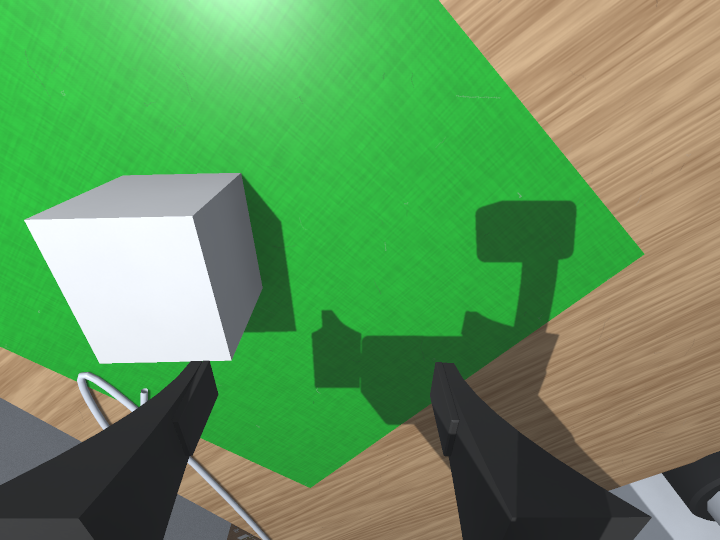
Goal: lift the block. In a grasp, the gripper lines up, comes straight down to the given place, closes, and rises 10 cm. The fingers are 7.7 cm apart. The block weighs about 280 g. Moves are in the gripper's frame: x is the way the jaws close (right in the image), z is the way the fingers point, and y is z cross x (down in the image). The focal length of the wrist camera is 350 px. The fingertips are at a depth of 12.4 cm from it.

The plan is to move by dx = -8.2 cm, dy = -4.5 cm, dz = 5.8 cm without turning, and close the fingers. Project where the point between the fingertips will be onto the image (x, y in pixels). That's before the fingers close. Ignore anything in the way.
[140, 200]

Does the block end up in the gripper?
Yes.
